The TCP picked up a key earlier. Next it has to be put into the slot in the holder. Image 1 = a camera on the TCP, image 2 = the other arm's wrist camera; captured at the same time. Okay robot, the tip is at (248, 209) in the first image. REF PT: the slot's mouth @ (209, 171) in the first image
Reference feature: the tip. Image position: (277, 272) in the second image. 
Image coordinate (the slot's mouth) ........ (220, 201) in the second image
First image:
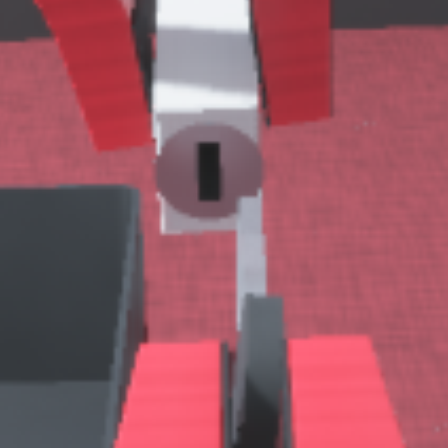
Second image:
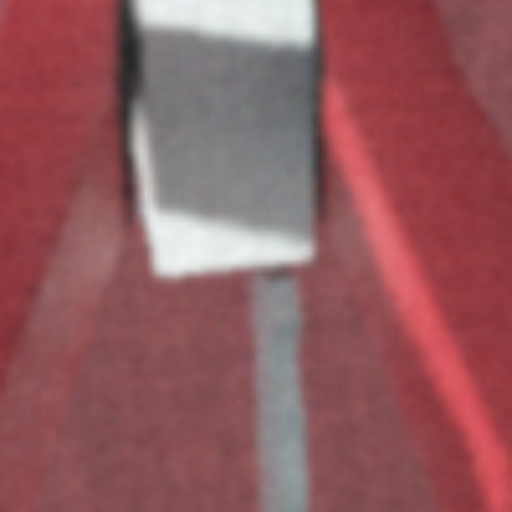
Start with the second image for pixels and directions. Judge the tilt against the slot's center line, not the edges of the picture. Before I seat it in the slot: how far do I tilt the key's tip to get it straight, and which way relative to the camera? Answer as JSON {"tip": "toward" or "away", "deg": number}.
{"tip": "toward", "deg": 5}

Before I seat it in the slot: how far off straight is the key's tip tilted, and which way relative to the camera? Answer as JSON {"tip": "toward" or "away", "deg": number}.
{"tip": "away", "deg": 5}

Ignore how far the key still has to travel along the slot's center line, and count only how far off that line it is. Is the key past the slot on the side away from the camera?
Yes

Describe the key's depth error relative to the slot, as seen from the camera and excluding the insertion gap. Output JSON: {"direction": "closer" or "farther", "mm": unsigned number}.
{"direction": "farther", "mm": 1.1}
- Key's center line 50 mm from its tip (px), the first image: (256, 431)
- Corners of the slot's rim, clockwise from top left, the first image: (195, 143), (219, 142), (222, 199), (198, 200)
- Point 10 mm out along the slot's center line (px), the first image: (209, 212)
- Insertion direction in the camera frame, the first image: [0.02, -0.59, 0.81]
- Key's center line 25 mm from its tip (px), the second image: (283, 495)
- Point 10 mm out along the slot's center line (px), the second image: (224, 293)
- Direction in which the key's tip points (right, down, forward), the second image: [-0.07, -0.85, -0.52]
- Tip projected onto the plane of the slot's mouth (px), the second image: (275, 192)
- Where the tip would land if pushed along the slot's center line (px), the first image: (247, 174)
